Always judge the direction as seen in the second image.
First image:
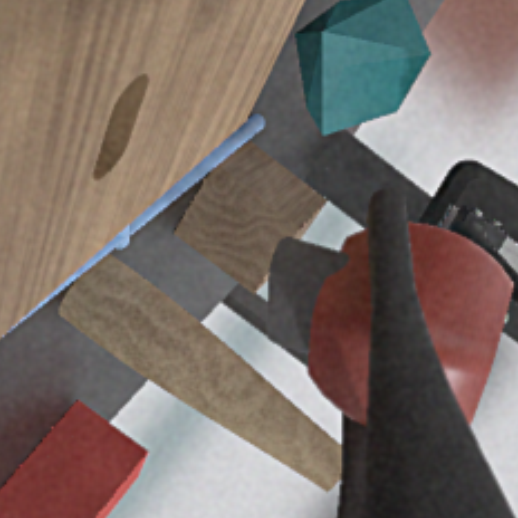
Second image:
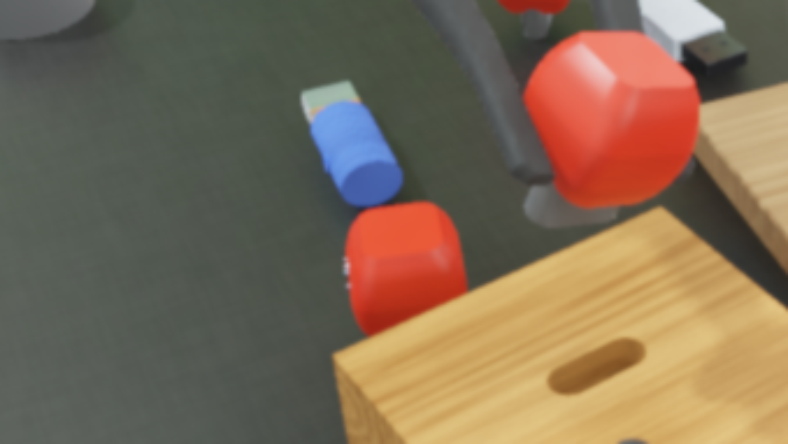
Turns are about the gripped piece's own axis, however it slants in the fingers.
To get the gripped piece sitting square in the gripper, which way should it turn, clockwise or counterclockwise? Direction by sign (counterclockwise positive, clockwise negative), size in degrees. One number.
-4.8
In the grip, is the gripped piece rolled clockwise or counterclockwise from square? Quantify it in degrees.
counterclockwise, 4.8°
